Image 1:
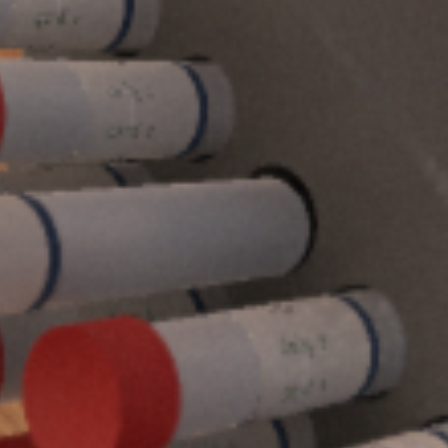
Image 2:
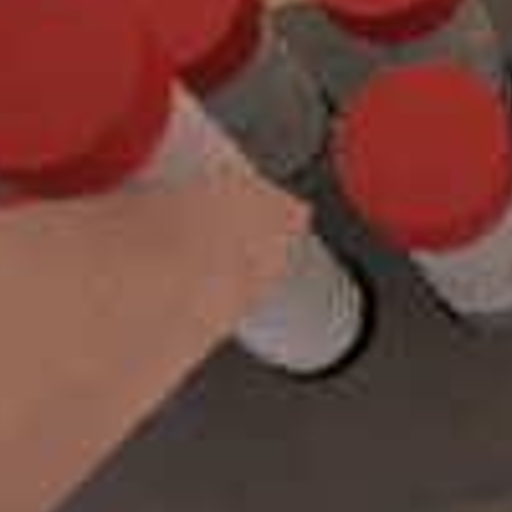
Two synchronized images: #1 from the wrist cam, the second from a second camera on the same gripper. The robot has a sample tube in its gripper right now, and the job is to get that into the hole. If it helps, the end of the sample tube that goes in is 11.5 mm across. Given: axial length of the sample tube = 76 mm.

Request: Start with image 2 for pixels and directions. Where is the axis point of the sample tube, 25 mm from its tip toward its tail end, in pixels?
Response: (240, 254)

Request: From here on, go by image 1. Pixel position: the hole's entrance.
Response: (274, 220)

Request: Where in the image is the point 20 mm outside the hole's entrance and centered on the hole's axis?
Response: (150, 232)

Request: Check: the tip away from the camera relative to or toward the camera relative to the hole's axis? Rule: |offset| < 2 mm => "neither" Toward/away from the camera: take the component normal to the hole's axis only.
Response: neither

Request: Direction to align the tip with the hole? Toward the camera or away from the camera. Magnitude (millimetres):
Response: 0.3 mm away

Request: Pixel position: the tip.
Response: (275, 226)

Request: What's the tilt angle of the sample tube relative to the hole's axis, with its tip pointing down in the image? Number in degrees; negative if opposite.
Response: 0.0

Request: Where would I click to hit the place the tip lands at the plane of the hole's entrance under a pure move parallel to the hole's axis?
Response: (276, 226)

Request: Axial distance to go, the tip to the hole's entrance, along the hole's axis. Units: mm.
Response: 0.2 mm

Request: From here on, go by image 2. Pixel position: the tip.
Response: (305, 314)

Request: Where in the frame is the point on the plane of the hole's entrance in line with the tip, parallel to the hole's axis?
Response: (306, 314)

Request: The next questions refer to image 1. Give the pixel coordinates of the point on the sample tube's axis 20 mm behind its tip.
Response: (152, 239)

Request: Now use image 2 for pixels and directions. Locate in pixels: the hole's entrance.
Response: (313, 314)

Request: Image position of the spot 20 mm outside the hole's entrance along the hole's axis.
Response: (264, 268)
